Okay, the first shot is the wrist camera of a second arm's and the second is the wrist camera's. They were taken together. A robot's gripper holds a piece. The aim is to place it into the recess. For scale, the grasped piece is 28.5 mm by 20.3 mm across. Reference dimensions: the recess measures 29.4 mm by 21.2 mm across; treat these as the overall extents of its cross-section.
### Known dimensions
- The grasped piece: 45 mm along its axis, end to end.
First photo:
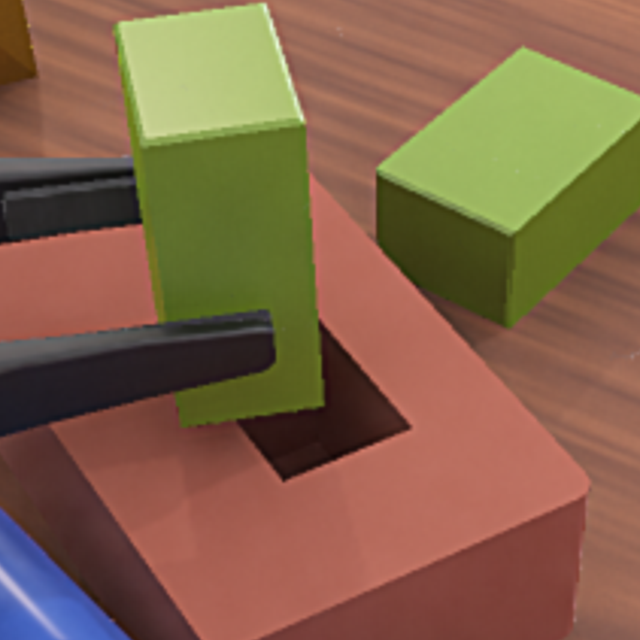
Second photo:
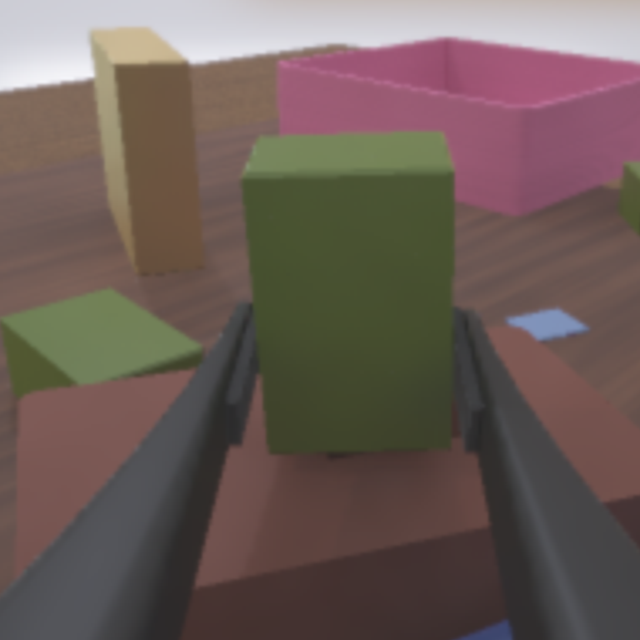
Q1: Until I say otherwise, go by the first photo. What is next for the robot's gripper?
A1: Swing the piece's back end 2 deg toward the viewer, pivoting on its tip. Roll it 19 deg anticlockwise, as seen from its back end. Shift the piece 8.5 mm to the right and 4.7 mm toward the viewer. Then push it straight in.
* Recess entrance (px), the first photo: (298,393)
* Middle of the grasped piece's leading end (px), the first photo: (237,356)
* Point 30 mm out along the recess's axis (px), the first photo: (289,219)
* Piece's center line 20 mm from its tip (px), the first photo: (224,238)
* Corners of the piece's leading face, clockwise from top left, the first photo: (159,309), (285,290), (318,406), (185,427)
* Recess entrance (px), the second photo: (393,413)
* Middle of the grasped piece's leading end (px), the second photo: (360,419)
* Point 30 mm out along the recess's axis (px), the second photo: (397,251)
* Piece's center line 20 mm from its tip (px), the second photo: (355,310)
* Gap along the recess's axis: 3.3 mm
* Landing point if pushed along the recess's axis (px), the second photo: (360,436)
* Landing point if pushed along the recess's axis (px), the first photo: (238,374)
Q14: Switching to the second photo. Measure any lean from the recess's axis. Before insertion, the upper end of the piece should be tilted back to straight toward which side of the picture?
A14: Right
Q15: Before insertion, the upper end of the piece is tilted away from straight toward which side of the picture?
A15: Left
